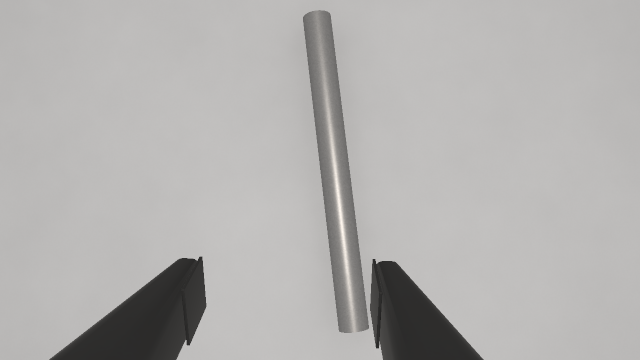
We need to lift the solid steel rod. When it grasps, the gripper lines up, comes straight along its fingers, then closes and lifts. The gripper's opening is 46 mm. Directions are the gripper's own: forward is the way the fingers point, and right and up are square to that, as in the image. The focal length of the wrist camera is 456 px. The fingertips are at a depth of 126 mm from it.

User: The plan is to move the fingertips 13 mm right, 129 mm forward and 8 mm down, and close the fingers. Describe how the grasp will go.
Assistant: It's held firmly, and lifts cleanly.
